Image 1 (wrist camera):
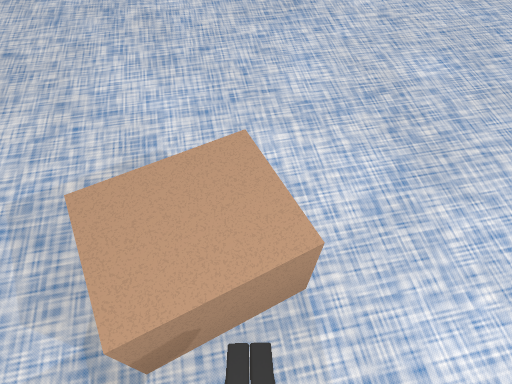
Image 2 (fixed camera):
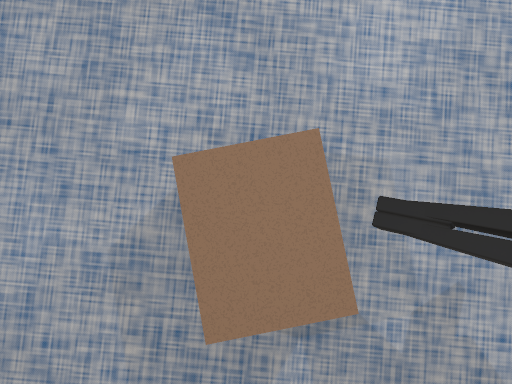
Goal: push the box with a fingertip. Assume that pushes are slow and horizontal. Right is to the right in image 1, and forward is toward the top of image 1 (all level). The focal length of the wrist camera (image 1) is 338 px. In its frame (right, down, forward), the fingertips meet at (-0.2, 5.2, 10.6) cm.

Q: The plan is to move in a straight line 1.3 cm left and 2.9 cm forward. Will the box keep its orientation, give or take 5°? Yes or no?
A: Yes

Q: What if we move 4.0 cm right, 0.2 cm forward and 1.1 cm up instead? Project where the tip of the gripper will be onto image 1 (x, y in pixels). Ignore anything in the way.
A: (388, 343)
